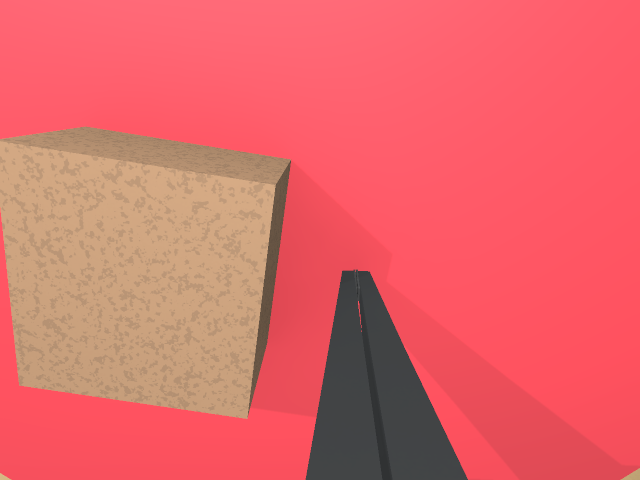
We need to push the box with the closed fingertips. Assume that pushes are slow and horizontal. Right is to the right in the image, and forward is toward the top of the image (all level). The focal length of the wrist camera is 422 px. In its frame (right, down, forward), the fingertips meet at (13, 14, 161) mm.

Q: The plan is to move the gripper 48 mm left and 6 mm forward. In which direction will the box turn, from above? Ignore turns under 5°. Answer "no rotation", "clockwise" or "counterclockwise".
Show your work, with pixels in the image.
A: The push goes from (355, 275) to (228, 259).
In the image, it goes mostly left.
The center of mass is at (162, 266). Projected to the push's height, it's at (180, 248).
The push's line passes through the center of mass.
Pushing left, through the center of mass, slides it with almost no turn.
Answer: no rotation
